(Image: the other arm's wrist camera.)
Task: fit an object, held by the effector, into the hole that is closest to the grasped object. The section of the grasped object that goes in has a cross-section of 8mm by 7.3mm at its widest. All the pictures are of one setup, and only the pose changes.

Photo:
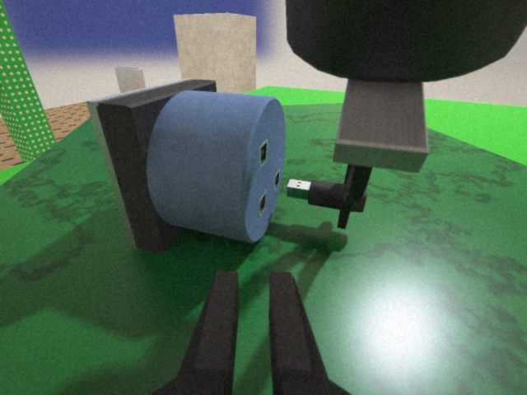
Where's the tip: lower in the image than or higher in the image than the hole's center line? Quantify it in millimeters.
Lower, 3 mm
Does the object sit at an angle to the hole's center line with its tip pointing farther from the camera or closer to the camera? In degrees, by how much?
0 degrees
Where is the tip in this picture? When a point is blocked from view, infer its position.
(288, 188)

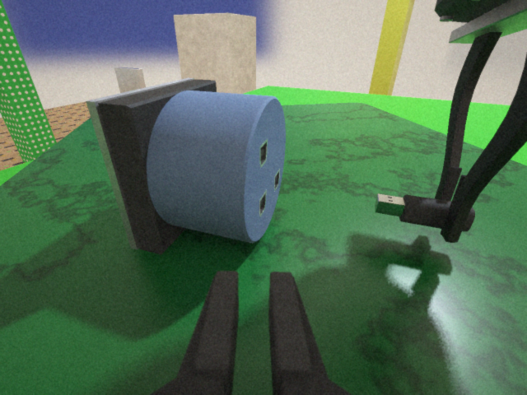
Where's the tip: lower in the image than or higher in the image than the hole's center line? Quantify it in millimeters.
Lower, 4 mm
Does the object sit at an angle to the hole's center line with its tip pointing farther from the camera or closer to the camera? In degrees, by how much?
Farther, 1 degree
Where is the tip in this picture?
(376, 203)

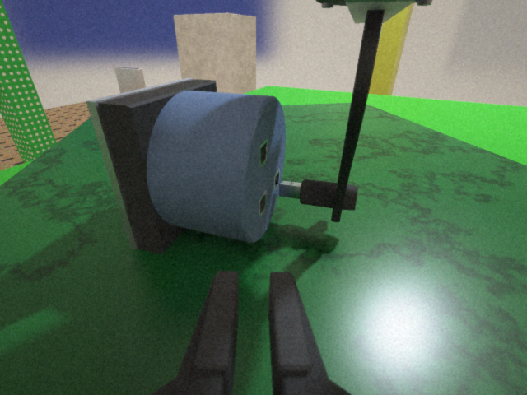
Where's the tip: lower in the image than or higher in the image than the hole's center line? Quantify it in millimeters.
Lower, 4 mm
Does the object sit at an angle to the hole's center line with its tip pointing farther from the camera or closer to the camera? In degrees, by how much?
Farther, 5 degrees
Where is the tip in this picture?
(280, 188)

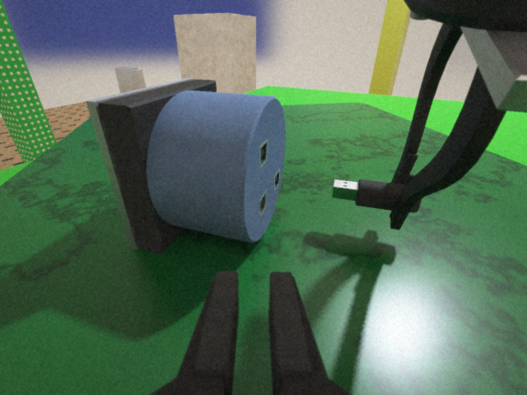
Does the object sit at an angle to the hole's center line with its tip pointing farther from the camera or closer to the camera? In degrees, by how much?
Farther, 1 degree
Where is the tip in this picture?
(332, 189)

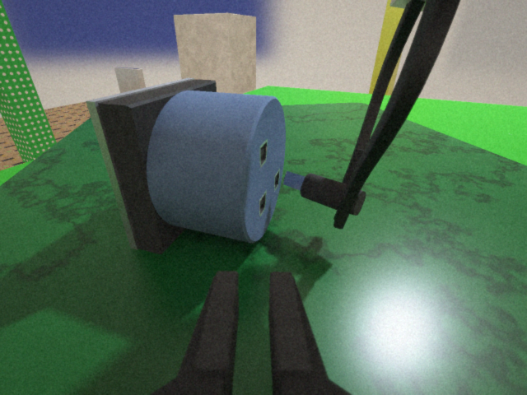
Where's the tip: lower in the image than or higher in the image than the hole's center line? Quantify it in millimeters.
Higher, 2 mm
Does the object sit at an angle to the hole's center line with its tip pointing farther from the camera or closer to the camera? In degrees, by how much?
Farther, 22 degrees
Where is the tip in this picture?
(288, 178)

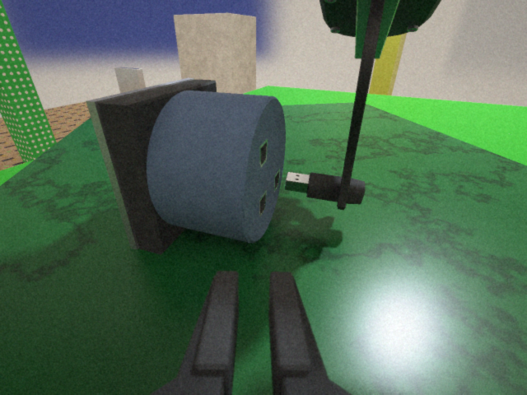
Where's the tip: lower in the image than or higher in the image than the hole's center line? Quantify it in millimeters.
0 mm
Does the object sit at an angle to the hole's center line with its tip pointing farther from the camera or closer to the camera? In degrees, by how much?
Closer, 6 degrees
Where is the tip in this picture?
(286, 181)
